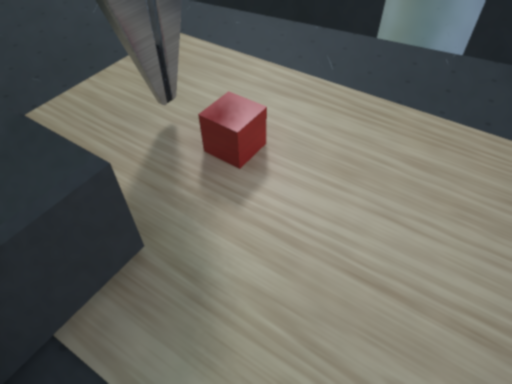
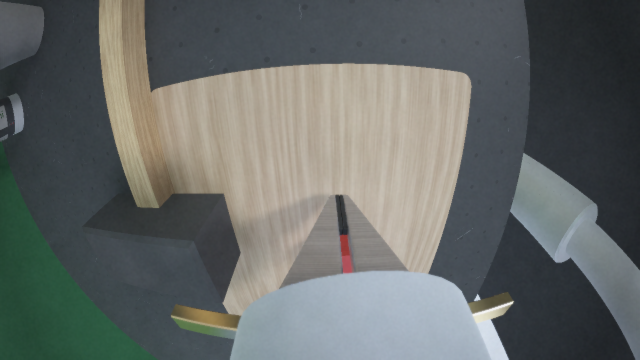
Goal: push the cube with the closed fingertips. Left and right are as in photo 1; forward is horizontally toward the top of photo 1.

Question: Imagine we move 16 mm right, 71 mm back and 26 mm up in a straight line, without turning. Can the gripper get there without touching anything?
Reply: Yes
